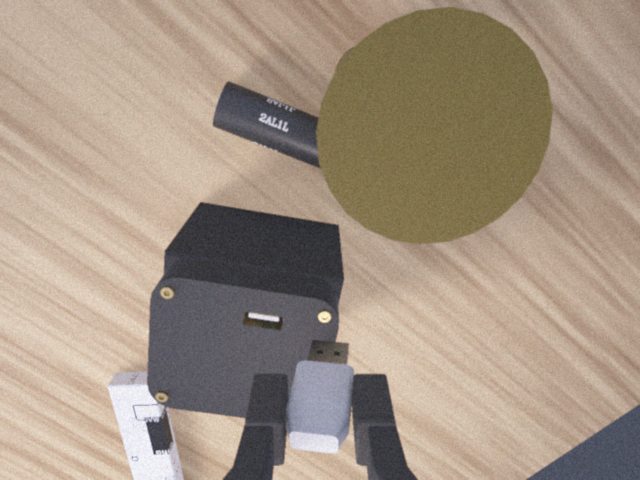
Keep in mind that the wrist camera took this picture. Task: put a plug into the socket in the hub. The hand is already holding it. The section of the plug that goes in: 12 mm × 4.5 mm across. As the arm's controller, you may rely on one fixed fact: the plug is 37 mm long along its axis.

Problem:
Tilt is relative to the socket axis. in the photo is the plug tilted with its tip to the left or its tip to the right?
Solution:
right
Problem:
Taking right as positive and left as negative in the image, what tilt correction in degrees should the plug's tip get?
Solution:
-8°
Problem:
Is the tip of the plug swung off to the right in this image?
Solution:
Yes.
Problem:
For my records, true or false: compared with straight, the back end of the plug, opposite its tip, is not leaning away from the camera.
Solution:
False
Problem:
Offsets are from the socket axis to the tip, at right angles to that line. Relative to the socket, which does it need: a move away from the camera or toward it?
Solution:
toward
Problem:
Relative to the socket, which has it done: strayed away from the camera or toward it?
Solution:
away
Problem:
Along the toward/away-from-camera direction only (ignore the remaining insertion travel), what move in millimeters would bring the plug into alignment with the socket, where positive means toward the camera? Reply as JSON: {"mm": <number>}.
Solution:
{"mm": 6}
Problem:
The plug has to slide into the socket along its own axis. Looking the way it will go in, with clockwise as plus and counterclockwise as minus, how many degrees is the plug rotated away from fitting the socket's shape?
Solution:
-10°
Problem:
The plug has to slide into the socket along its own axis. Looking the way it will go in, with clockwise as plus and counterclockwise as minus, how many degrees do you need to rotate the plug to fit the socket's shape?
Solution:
+10°
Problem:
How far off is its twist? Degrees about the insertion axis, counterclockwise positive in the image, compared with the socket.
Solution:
+10
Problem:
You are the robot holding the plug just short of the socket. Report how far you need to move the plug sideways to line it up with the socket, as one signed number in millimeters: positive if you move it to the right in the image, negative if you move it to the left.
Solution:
-22 mm
